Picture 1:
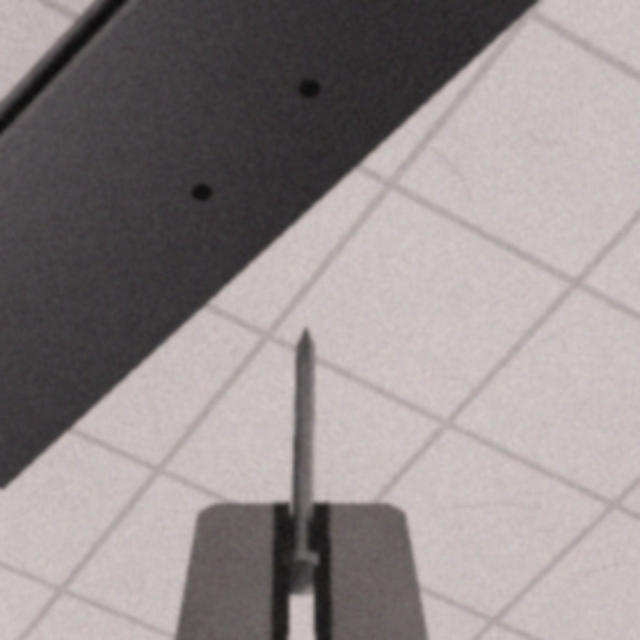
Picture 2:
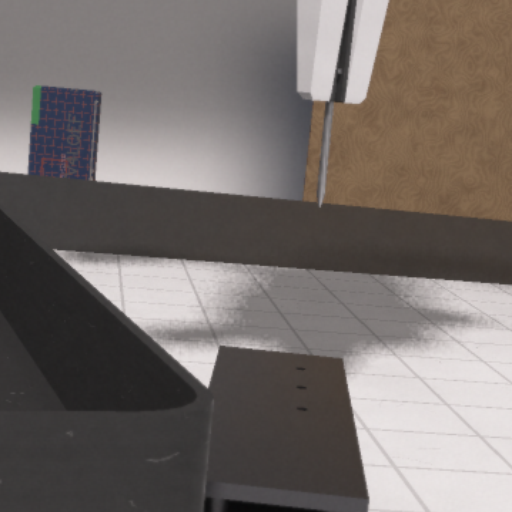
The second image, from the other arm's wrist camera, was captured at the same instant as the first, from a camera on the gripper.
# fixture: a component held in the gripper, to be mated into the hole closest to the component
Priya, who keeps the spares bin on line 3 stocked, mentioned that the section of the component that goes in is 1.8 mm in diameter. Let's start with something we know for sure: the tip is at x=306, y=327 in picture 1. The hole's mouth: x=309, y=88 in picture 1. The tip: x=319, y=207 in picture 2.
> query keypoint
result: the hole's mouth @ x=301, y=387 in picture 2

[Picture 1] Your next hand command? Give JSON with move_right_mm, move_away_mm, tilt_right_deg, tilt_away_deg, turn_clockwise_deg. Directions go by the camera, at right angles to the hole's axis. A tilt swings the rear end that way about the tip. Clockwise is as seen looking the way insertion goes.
{"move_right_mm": 0.3, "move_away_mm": 0.4, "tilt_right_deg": 1, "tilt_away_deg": 0, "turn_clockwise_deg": 0}
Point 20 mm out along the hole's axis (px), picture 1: x=309, y=194
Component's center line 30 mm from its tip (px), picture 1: x=300, y=572
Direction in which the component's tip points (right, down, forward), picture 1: [0.02, -0.58, 0.81]
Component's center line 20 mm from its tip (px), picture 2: x=328, y=117
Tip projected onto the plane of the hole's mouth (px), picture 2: x=299, y=387
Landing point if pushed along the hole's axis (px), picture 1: x=306, y=86
